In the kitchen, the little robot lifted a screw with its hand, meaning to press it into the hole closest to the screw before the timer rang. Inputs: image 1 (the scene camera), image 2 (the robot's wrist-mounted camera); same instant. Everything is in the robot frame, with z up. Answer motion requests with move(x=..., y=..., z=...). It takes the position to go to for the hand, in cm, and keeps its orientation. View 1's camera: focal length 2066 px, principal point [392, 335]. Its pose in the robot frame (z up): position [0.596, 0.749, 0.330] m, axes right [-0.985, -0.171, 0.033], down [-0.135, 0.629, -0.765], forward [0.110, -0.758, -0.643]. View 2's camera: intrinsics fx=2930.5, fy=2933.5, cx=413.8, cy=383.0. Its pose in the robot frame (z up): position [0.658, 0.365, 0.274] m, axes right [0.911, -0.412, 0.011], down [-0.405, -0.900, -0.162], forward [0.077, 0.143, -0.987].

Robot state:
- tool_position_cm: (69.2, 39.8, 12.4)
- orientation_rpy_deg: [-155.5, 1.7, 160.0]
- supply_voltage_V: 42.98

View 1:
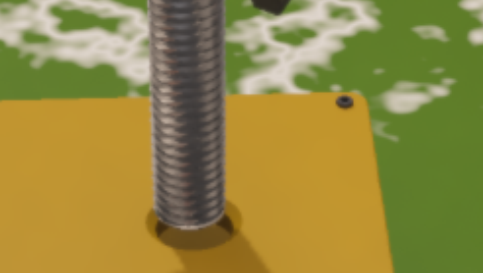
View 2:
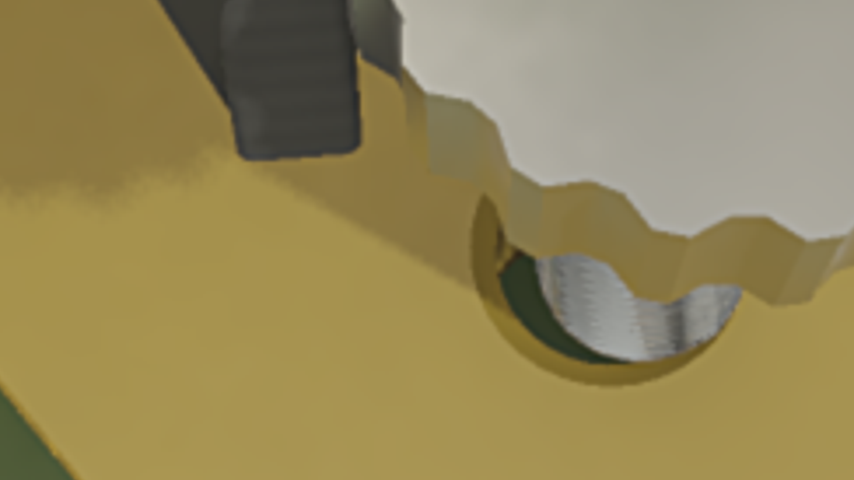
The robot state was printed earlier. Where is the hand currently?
(69.2, 39.8, 12.4)
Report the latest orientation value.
[-155.5, 1.7, 160.0]
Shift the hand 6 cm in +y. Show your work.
Now at (69.2, 39.8, 12.4)
Move by (0.0, 6.0, 0.0)
x: 69.2 + 0.0 = 69.2
y: 39.8 + 6.0 = 45.8
z: 12.4 + 0.0 = 12.4
Answer: move(x=69.2, y=45.8, z=12.4)
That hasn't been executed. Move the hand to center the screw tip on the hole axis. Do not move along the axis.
move(x=69.1, y=40.0, z=12.4)
